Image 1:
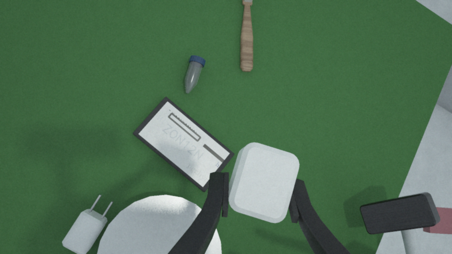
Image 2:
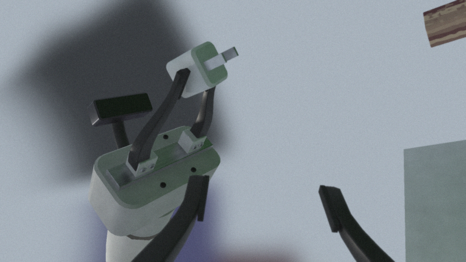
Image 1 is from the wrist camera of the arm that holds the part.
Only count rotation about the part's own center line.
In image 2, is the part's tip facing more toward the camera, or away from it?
toward

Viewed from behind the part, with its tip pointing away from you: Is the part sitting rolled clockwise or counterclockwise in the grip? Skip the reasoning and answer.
clockwise

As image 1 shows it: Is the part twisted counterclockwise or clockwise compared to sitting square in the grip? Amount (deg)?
clockwise, 12°

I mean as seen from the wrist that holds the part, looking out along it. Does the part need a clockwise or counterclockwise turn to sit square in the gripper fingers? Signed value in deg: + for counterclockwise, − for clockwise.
12

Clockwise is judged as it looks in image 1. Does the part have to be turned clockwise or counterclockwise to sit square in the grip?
counterclockwise
